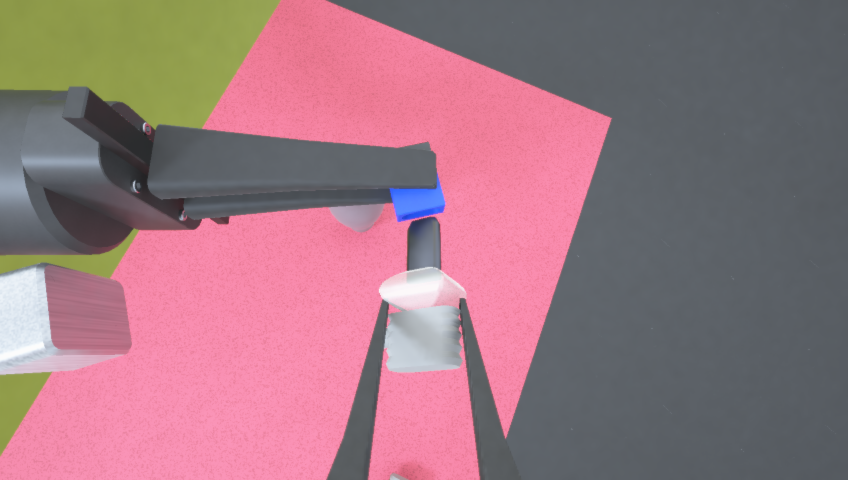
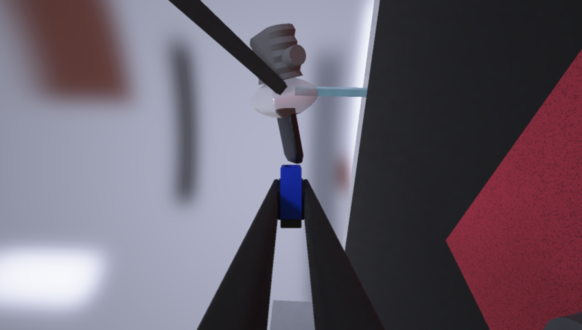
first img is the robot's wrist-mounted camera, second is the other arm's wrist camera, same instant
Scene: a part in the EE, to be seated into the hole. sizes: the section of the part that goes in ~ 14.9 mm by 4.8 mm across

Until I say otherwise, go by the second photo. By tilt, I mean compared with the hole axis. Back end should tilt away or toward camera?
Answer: away

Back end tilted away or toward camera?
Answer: toward

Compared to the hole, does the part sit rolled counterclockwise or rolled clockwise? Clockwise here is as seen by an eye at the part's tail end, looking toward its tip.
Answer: Counterclockwise

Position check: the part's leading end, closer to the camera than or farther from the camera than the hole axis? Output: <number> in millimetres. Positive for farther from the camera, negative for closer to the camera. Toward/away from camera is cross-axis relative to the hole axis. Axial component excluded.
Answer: 1

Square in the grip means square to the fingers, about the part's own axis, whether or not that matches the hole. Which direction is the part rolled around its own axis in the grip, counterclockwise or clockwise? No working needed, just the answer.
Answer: Counterclockwise

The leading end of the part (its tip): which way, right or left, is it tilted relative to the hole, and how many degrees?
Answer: Right, 10.6°

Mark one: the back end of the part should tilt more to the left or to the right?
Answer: right

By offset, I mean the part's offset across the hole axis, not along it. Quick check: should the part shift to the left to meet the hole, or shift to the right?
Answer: It should shift to the left.
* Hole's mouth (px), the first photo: [421, 214]
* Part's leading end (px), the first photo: [423, 220]
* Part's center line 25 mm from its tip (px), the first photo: [423, 277]
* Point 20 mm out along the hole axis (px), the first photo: [432, 260]
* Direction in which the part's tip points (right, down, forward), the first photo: [0.00, -0.90, 0.43]
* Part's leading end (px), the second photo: [294, 161]
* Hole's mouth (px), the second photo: [290, 165]
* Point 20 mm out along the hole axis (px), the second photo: [290, 126]
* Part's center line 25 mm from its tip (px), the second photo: [285, 112]
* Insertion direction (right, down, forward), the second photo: [0.00, 1.00, 0.07]
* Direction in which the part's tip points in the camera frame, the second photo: [0.19, 0.93, 0.31]
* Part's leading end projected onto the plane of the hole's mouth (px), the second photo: [294, 165]
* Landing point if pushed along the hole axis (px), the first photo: [422, 215]
